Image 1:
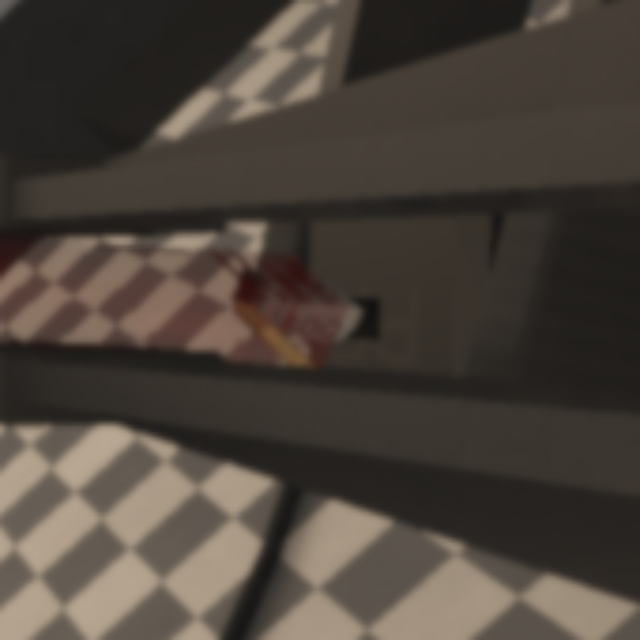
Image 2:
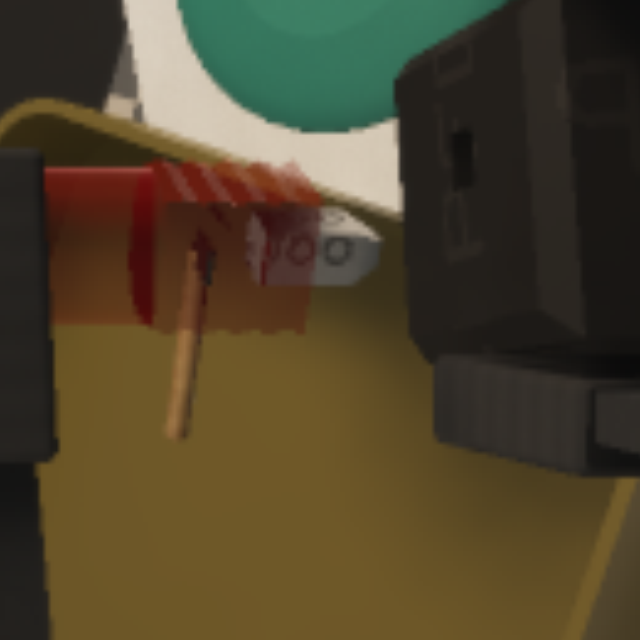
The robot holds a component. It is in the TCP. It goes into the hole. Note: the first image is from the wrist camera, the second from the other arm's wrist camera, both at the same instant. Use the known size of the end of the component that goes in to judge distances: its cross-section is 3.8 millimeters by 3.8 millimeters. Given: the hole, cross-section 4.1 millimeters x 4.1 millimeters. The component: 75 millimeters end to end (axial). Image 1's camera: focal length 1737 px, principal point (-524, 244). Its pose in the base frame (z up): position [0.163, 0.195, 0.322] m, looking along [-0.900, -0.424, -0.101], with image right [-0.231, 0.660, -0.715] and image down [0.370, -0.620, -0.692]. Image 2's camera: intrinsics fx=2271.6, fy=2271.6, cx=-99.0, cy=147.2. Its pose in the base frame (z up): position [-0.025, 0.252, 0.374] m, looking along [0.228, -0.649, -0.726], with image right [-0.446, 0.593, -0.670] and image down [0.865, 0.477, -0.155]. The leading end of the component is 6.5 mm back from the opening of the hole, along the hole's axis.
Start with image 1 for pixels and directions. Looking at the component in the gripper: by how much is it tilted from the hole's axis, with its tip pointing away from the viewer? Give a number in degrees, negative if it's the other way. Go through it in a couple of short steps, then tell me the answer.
Tip at (353, 314)
30 mm back along its center line: (64, 292)
If it were straight, that would be at (68, 304)
The difference has a component of 4.0 px away from the viewer
At about 6.43 px/mm, that's 4.0 / 6.43 = 0.6 mm
Its rear end leans asin(0.6 / 30) = 1° that way, so its tip points toward the viewer
Answer: -1
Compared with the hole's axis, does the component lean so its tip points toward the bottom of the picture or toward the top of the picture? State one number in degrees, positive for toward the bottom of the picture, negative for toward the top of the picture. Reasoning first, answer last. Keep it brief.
Tip at (353, 314)
30 mm back along its center line: (64, 292)
If it were straight, that would be at (68, 304)
The difference has a component of 11.5 px toward the top of the picture
At about 11.2 px/mm, that's 11.5 / 11.2 = 1.0 mm
Its rear end leans asin(1.0 / 30) = 2° that way, so its tip points toward the bottom of the picture
Answer: 2
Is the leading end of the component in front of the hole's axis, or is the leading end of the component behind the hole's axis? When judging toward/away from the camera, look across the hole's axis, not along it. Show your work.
Image 1: tip at (353, 314), hole at (364, 318)
Image 2: tip at (375, 247), hole at (462, 158)
Let g be the gap along the axis, d the offset away from image 1's camera, and s the offset downward in image 1
s ≈ -0.4 mm
In image 1 it looks 1.0 mm out along the axis: 0.75 g + 0.66 d = 1.0
In image 2 it looks 5.8 mm across the axis (down is positive): -0.99 d + 0.14 s = 5.8
Solving: g = 6.5 mm, d = -5.9 mm
Answer: in front
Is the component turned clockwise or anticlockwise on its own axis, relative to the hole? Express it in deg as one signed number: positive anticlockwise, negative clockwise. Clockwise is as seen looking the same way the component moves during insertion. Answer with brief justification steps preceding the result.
Across its tip, its midline runs from (349, 322) to (357, 306)
Matched to the hole, that would run from (352, 323) to (353, 304)
So it's rolled about 31° clockwise
Answer: -31
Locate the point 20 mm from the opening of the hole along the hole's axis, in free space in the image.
(186, 312)
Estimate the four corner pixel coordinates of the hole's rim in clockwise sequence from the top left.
(349, 297), (380, 297), (379, 340), (348, 338)
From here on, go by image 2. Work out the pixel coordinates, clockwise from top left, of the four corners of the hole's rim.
(449, 133), (470, 124), (474, 184), (453, 192)
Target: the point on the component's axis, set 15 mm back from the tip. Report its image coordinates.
(155, 246)
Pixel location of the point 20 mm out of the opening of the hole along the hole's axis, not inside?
(170, 162)
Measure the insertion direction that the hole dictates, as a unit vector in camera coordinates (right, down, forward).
[0.99, -0.01, 0.11]
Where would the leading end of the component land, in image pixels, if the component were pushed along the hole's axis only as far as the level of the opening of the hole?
(469, 246)
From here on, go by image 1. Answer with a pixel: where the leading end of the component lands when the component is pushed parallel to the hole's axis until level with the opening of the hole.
(411, 316)
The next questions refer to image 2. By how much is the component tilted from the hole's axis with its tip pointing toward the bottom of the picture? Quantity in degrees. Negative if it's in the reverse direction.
1
